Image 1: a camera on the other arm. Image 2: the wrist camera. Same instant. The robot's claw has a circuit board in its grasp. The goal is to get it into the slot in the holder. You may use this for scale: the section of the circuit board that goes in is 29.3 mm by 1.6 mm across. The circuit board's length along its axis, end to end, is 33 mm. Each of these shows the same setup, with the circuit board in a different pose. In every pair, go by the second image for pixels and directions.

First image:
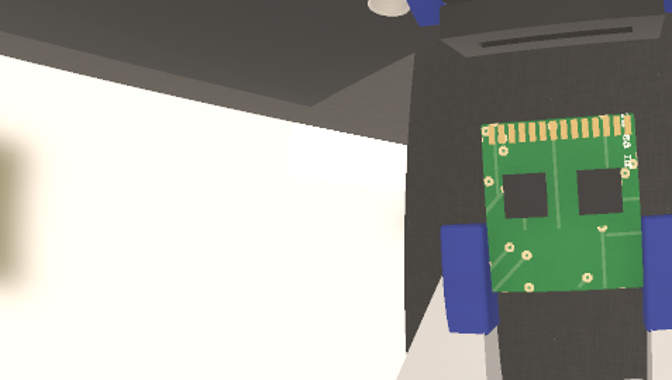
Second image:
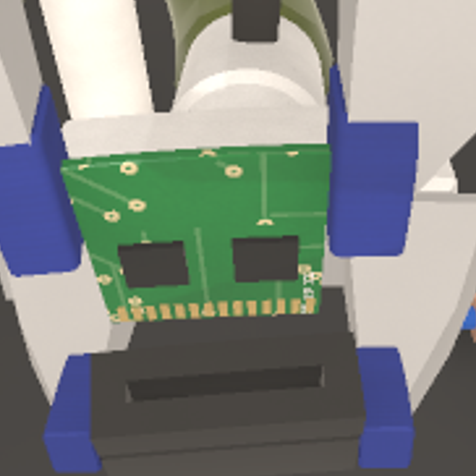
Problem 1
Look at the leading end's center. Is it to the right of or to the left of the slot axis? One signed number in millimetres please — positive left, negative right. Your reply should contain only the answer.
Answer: 0.2
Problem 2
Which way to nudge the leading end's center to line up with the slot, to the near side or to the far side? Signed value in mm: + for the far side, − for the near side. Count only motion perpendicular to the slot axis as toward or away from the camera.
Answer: -2.4
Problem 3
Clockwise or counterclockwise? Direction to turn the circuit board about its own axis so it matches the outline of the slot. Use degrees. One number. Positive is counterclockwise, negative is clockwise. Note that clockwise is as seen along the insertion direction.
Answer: 2.5
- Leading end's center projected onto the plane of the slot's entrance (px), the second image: (221, 369)

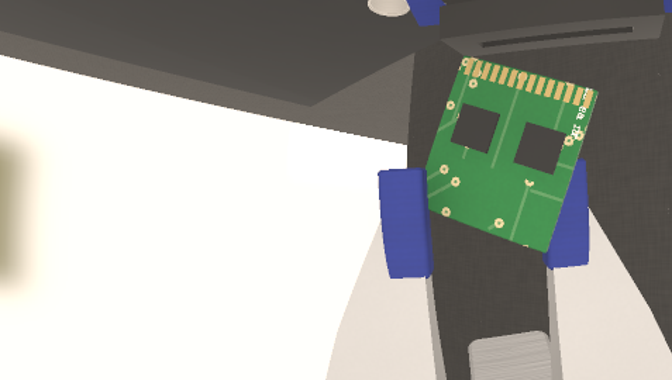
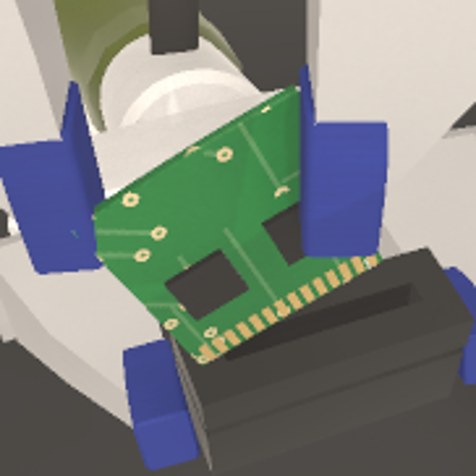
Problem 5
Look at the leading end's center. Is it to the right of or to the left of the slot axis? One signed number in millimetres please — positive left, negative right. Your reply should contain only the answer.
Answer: 4.8
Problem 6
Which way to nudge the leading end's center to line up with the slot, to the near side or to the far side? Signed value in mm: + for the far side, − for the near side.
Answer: 3.6
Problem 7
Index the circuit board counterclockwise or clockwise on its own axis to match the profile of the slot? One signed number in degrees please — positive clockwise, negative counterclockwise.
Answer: 0.6
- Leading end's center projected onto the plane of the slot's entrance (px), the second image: (289, 337)
